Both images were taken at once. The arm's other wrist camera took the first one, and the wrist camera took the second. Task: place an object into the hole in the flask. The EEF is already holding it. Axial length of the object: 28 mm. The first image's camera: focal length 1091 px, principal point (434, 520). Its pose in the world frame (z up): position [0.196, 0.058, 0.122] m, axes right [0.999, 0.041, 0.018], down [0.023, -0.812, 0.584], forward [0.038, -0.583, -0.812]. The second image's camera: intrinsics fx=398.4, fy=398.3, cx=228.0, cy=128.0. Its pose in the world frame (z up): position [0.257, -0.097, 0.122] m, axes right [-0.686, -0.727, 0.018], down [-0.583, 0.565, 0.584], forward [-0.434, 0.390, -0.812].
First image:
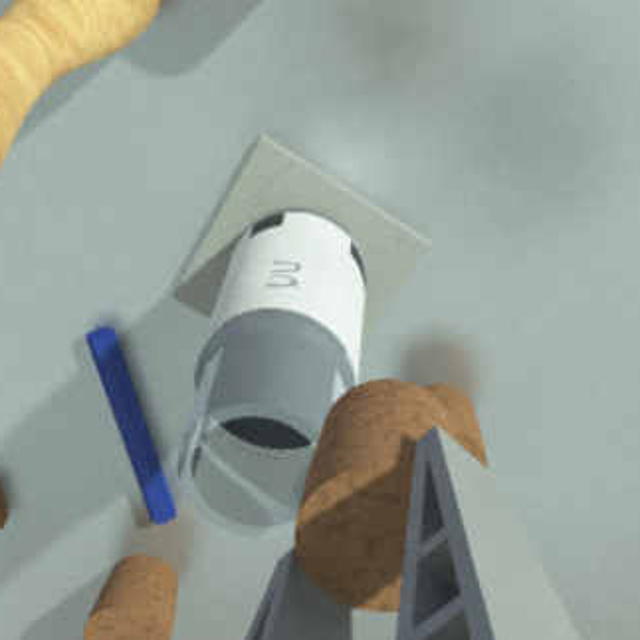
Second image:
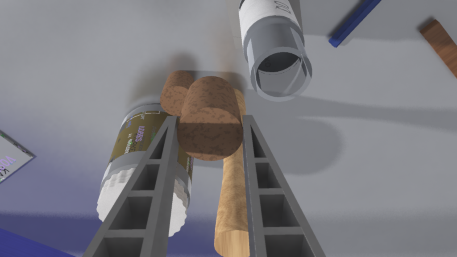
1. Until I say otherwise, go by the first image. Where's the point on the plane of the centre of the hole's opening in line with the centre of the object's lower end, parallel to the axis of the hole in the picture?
(390, 368)
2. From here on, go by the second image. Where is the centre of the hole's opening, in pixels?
(281, 75)
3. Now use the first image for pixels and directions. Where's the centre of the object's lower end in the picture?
(388, 437)
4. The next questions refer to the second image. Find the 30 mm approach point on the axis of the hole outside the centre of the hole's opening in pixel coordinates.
(290, 109)
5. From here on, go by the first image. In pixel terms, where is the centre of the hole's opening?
(257, 473)
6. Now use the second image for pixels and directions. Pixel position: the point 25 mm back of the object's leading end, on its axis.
(210, 131)
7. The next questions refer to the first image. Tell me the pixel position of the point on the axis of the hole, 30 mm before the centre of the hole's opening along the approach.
(237, 574)
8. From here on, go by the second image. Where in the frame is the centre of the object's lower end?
(211, 97)
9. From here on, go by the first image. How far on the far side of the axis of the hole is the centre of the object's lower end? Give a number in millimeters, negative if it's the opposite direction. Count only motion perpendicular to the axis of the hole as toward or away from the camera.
-26
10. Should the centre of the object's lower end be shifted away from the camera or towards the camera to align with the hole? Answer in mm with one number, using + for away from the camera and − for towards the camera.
26
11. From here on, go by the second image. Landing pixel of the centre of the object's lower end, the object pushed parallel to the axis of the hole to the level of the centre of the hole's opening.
(212, 72)
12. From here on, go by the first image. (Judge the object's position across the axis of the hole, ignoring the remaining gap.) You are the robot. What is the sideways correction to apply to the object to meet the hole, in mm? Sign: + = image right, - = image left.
-21 mm
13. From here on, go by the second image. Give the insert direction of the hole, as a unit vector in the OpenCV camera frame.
[-0.02, -0.58, 0.81]
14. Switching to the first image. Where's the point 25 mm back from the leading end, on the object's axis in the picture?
(385, 531)
